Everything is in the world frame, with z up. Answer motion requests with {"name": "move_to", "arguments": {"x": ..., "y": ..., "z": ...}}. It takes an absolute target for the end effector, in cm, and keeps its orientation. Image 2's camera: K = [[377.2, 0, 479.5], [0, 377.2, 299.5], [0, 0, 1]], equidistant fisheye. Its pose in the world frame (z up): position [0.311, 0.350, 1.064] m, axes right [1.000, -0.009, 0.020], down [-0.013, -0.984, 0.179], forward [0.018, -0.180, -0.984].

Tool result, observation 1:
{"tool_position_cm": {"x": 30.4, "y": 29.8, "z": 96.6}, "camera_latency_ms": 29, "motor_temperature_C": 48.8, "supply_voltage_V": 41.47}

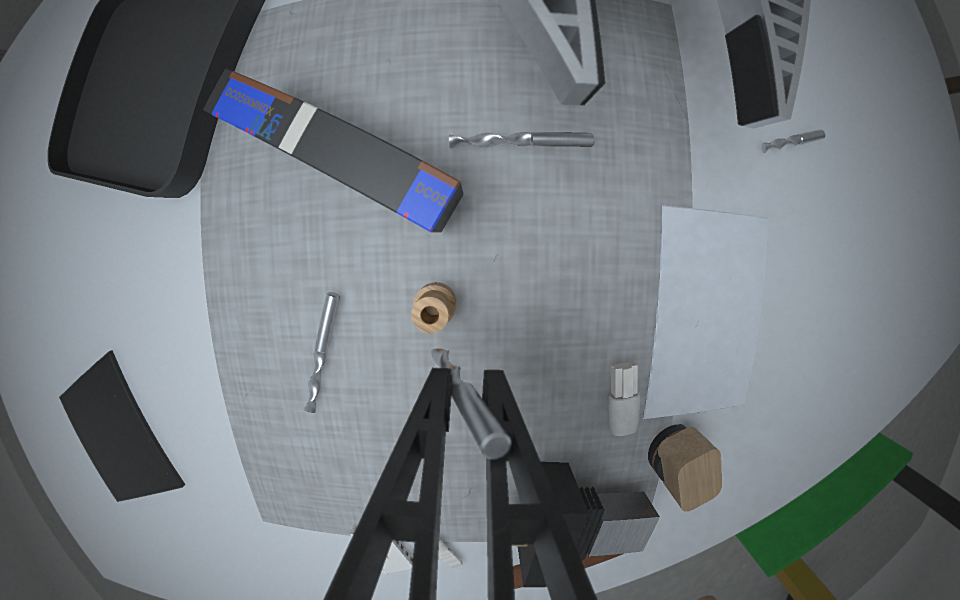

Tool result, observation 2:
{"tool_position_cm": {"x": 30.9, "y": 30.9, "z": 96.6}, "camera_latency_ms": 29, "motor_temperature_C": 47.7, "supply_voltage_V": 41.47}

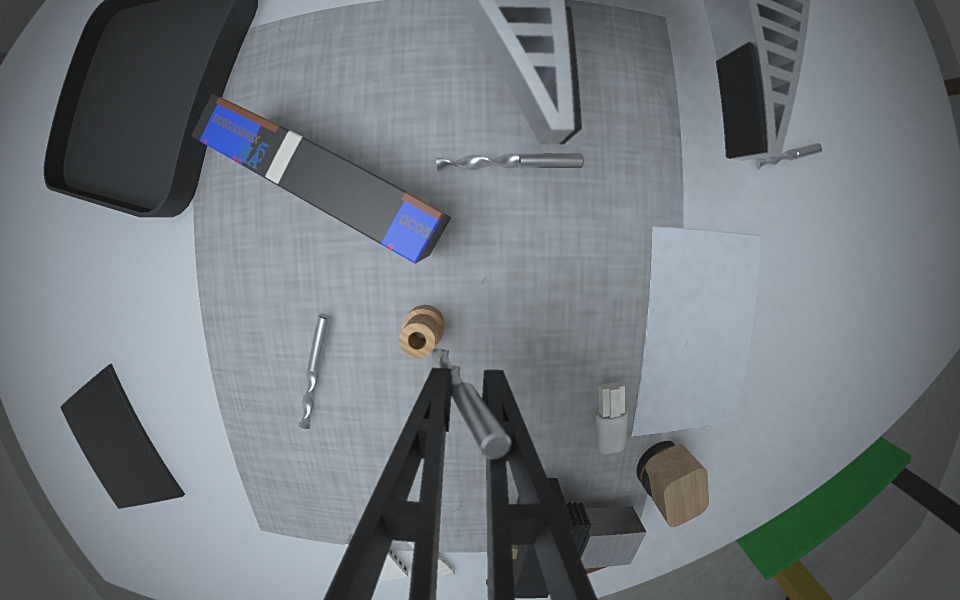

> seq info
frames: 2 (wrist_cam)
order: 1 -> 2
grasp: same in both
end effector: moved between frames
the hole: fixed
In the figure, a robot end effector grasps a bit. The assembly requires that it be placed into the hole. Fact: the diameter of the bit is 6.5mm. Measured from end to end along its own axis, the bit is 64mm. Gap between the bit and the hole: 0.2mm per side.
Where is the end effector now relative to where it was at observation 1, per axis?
{"x": 0.5, "y": 1.1, "z": 0.0}
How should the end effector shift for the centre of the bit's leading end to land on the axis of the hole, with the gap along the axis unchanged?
{"name": "move_to", "arguments": {"x": 29.9, "y": 31.0, "z": 96.6}}
